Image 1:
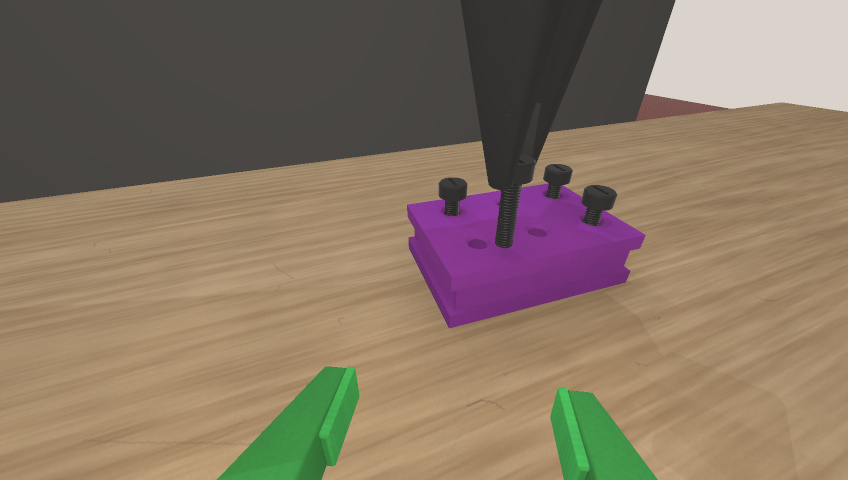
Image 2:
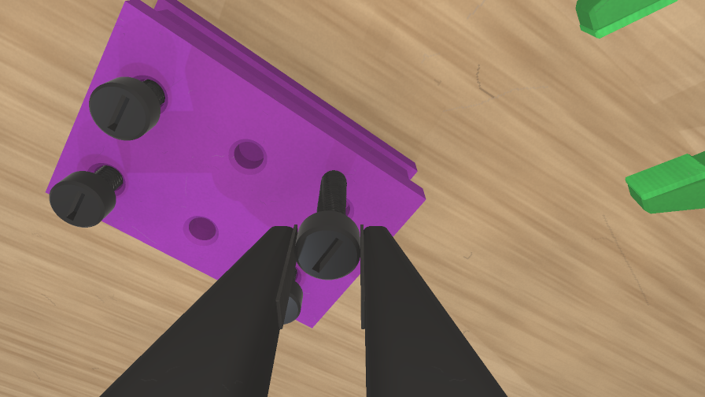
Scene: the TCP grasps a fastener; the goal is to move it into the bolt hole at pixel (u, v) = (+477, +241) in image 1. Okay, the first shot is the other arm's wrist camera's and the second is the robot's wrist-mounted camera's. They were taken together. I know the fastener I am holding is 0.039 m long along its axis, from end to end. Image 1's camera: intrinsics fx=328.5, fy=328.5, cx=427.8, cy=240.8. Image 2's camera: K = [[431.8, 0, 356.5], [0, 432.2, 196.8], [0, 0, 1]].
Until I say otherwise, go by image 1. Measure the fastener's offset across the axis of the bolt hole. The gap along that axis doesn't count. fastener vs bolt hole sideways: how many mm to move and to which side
11.6 mm, left
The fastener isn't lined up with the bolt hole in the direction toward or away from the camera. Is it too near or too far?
Too near
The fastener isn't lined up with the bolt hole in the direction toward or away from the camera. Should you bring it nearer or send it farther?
Farther
